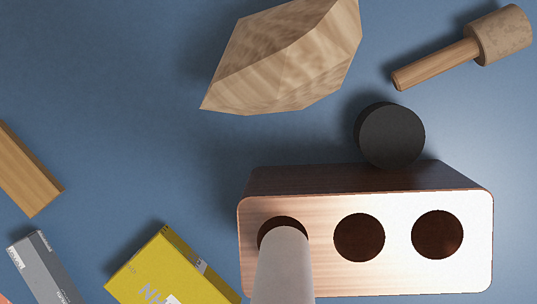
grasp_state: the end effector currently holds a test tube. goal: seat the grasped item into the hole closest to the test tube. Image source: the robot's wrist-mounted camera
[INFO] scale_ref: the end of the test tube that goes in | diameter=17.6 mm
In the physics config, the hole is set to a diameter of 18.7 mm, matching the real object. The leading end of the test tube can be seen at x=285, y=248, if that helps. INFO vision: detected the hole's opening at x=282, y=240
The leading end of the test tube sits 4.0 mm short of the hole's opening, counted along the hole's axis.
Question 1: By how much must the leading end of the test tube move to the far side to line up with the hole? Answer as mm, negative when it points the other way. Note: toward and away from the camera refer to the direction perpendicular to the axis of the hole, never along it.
-1.6
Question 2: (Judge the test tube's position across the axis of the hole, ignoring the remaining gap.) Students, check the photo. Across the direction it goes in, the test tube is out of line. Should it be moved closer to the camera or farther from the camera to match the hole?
Closer
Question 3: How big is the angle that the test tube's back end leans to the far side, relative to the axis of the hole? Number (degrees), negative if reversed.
0
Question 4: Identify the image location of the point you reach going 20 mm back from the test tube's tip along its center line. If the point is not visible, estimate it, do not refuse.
x=284, y=271
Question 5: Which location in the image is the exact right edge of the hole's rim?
x=308, y=241
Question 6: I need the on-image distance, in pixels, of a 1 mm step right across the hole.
2.8
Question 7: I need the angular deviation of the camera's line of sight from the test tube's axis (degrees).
20
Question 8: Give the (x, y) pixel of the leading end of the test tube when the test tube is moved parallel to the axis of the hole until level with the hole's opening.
x=285, y=245
